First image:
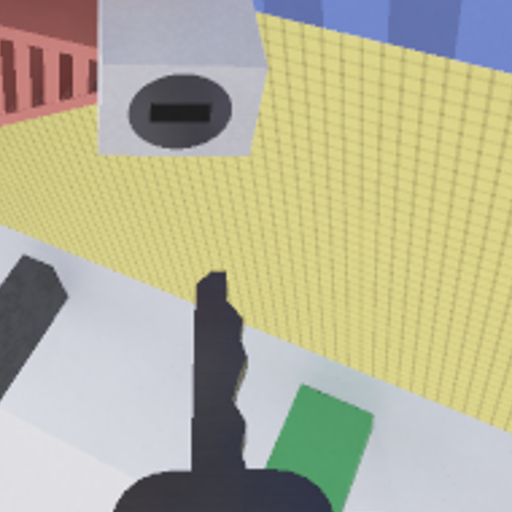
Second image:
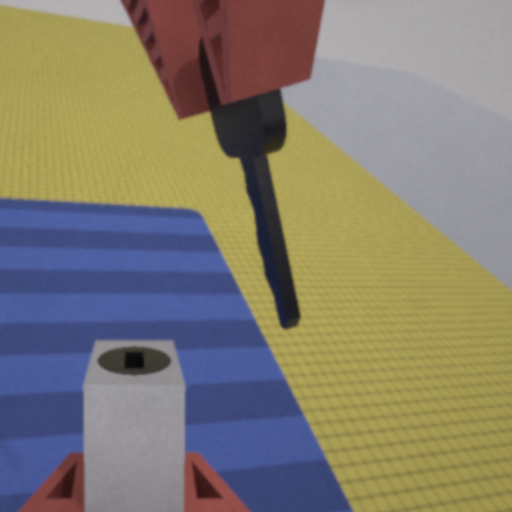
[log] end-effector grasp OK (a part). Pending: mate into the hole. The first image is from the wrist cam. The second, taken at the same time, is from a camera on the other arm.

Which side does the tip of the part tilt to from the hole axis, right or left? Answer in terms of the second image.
Right
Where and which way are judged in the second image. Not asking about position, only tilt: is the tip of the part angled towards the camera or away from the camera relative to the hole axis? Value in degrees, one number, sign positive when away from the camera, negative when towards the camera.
+11
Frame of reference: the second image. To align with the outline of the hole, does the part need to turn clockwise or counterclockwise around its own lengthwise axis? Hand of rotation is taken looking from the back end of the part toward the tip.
Clockwise
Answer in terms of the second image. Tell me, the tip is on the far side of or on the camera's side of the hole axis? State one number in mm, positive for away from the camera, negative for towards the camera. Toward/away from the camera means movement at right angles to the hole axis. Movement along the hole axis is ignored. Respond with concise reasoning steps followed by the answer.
The second image: tip at (288, 326), hole at (134, 359)
The first image: tip at (219, 277), hole at (180, 113)
Let g be the gap along the axis, d the offset away from the second image's camera, and s the offset to the right in the second image
s ≈ 27.5 mm
In the second image it looks 6.2 mm out along the axis: 0.93 g + 0.36 d - 0.07 s = 6.2
In the first image it looks 3.0 mm across the axis (right is positive): 0.94 d - 0.35 s = 3.0
Solving: g = 3.5 mm, d = 13.4 mm
Answer: +13.4
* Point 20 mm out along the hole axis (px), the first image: (194, 247)
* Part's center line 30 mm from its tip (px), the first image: (221, 454)
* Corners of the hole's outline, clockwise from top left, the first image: (150, 102), (212, 103), (209, 122), (148, 122)
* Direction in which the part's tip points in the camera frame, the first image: [-0.01, -0.43, 0.90]
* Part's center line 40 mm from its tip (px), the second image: (243, 118)
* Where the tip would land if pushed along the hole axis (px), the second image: (288, 343)
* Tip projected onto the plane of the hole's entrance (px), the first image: (216, 257)
